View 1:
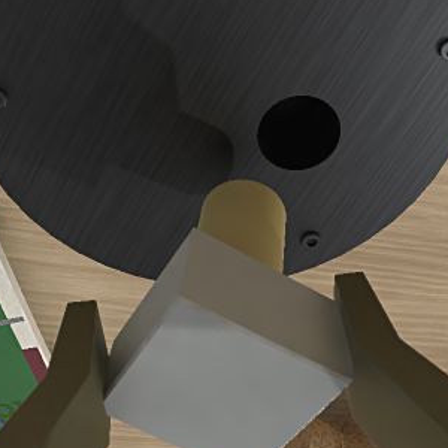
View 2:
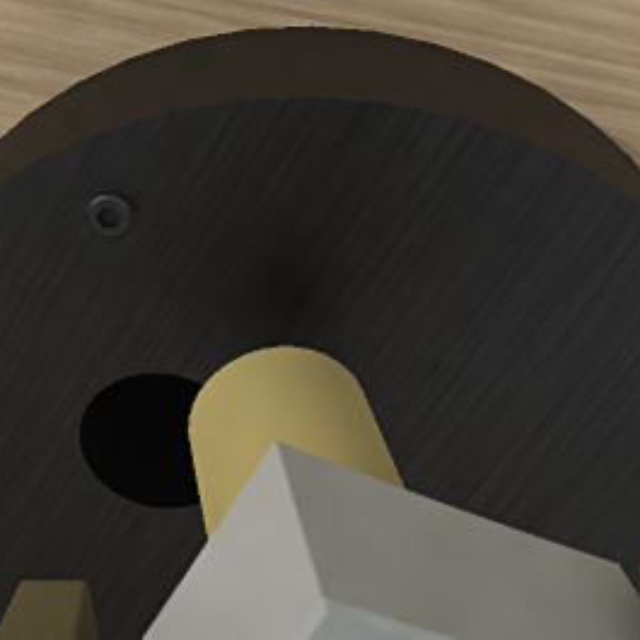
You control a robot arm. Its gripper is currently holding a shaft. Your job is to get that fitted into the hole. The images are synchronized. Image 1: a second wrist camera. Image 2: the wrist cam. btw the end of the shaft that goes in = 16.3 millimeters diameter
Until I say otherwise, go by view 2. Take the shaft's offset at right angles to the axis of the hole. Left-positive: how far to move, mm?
10.6 mm

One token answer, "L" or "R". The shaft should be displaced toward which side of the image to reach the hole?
L

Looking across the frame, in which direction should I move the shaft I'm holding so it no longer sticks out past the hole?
To the left.

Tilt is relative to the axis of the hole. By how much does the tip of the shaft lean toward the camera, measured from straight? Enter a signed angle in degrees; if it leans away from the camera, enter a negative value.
-2.1°

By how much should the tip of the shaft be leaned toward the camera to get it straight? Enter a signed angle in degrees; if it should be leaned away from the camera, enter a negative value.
2.1°

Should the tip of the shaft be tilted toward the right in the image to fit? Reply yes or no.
yes

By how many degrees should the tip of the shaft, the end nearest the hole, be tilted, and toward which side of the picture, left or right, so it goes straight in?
9.8° to the right

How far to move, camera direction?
12.1 mm away from the camera.

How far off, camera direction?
12.1 mm too close to the camera.

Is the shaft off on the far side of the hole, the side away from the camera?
No
